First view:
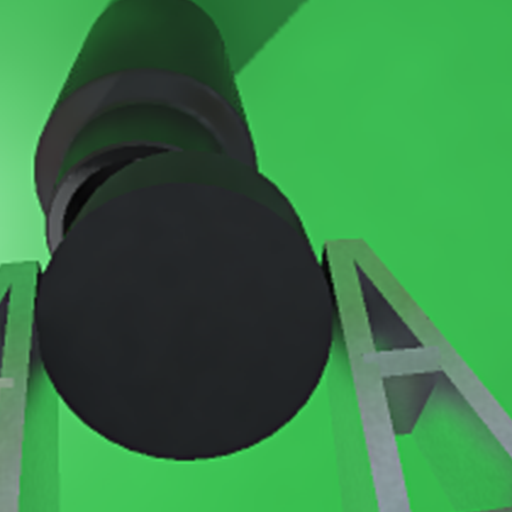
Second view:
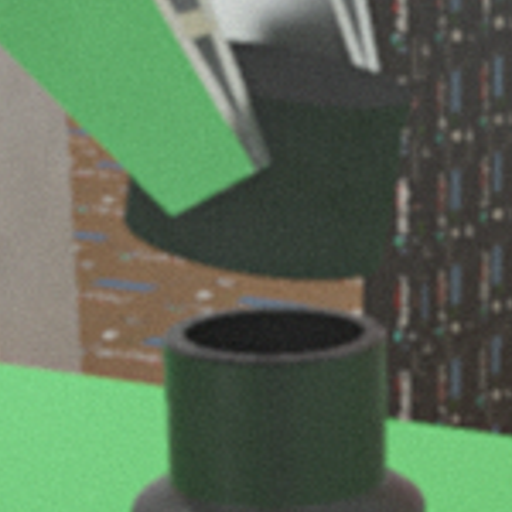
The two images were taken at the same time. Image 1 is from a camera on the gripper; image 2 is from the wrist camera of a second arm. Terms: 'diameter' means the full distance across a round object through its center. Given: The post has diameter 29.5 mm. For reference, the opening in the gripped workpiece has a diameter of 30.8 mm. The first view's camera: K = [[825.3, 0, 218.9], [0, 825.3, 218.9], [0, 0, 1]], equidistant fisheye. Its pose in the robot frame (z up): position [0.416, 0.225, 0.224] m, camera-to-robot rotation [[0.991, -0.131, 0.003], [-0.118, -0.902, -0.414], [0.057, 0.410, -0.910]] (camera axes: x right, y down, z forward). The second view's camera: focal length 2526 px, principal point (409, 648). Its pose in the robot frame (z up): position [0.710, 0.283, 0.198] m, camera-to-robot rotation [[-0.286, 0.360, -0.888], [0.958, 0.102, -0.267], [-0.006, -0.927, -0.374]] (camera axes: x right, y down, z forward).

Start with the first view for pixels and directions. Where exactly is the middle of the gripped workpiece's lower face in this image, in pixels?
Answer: (188, 271)

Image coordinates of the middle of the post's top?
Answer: (141, 234)

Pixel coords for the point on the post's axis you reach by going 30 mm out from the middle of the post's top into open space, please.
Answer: (134, 342)

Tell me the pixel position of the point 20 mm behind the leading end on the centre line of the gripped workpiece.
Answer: (183, 324)

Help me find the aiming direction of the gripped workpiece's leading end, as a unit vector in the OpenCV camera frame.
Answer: [-0.01, -0.24, 0.97]

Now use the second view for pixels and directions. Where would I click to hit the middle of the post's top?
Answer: (274, 331)

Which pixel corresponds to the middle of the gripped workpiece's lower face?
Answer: (252, 241)

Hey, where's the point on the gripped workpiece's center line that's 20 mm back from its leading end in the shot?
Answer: (277, 85)

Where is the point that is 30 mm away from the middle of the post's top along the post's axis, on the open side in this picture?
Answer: (268, 101)

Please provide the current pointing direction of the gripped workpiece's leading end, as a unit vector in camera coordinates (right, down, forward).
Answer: [-0.18, 0.90, 0.39]

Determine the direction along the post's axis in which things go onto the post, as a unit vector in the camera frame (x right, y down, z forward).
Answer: [0.01, 0.93, 0.37]

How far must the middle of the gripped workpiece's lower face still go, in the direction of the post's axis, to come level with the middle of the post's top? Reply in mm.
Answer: 13.5 mm

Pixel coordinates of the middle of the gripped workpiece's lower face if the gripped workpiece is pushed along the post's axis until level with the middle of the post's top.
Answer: (255, 344)

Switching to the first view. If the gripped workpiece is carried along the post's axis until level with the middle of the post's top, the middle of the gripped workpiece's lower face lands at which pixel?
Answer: (186, 229)

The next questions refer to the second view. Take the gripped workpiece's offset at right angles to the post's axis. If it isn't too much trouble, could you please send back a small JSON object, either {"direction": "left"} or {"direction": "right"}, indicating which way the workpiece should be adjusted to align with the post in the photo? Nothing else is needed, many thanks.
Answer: {"direction": "right"}

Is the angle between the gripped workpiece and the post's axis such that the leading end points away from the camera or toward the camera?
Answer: away

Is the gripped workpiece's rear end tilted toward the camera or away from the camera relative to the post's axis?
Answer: toward

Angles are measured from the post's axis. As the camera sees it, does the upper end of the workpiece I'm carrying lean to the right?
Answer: Yes

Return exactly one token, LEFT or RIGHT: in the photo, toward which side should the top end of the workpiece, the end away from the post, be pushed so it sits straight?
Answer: LEFT

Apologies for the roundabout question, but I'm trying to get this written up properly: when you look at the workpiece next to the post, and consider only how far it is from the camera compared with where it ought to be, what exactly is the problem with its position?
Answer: It's too close to the camera

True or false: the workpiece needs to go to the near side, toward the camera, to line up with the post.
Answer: False

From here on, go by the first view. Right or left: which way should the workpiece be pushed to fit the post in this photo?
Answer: It should be pushed to the left.

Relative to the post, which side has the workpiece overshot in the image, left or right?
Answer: Right
